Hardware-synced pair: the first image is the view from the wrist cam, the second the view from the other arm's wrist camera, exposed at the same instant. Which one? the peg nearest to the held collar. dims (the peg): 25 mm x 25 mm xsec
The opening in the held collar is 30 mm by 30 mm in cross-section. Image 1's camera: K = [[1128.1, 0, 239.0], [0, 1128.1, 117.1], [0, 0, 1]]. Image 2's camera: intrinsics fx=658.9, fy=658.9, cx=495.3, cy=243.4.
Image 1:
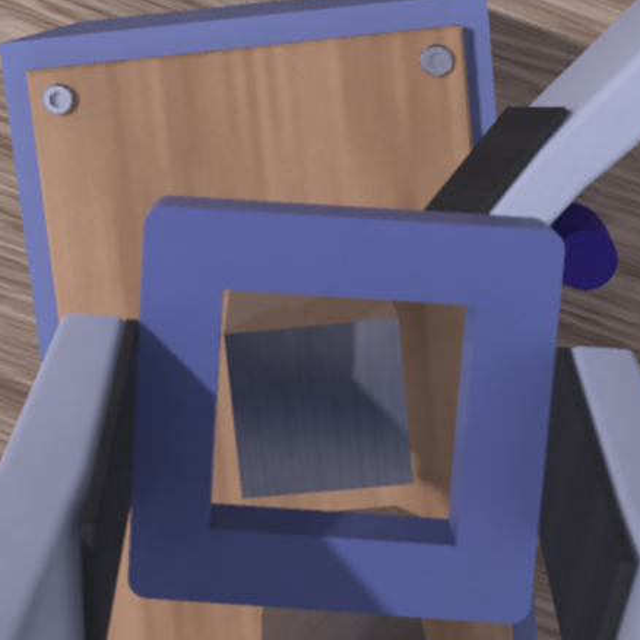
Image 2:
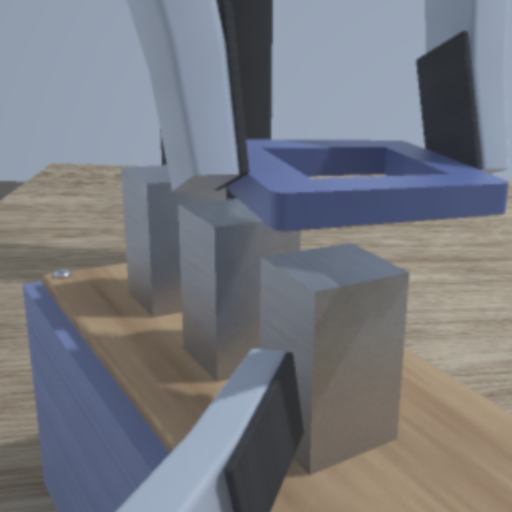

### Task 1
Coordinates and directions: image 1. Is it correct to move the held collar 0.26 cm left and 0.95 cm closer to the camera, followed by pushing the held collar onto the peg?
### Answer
No. That move goes the wrong way. Roll the held collar 9° counterclockwise, as seen from its tail end. Move the held collar 0.26 cm left and 0.95 cm farther from the camera. Then guide it straight on.
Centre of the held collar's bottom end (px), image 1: x=337, y=397
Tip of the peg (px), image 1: x=319, y=409
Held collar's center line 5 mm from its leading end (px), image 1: x=339, y=413
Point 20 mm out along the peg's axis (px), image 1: x=325, y=470
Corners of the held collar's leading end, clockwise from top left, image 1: x=150, y=193, x=552, y=218, x=517, y=594, x=133, y=568
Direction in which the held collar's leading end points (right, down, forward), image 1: [0.03, -0.13, 0.99]
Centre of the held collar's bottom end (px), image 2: x=352, y=191
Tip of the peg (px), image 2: x=335, y=264
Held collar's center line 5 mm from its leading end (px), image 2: x=353, y=168
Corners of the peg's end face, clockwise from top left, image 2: x=260, y=256, x=351, y=242, x=409, y=272, x=315, y=291
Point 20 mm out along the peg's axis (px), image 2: x=338, y=182
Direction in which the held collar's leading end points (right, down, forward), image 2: [-0.11, 0.95, 0.29]
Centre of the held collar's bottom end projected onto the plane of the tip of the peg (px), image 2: x=348, y=279
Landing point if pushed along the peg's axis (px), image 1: x=329, y=344
